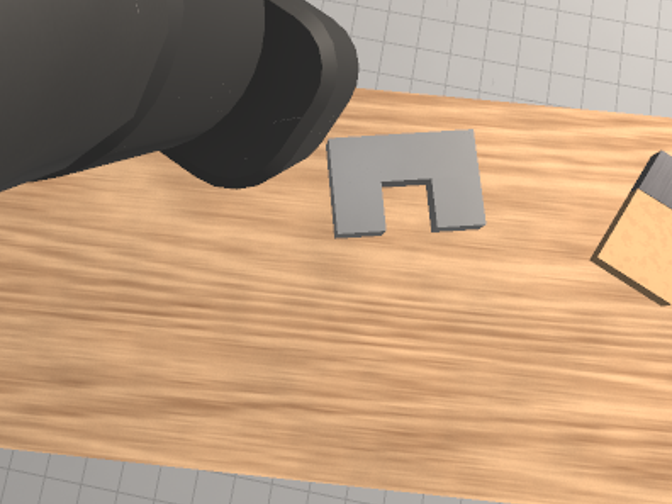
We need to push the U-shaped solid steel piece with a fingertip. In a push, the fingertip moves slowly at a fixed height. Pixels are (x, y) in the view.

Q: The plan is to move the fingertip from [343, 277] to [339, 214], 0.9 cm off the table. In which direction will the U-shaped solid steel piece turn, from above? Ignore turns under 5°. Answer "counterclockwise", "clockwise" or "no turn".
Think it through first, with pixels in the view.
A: In the view, it goes mostly up.
The center of mass is at [403, 179].
The push's line passes left of the center of mass.
Pushing up, left of the center of mass, turns it clockwise.
Answer: clockwise
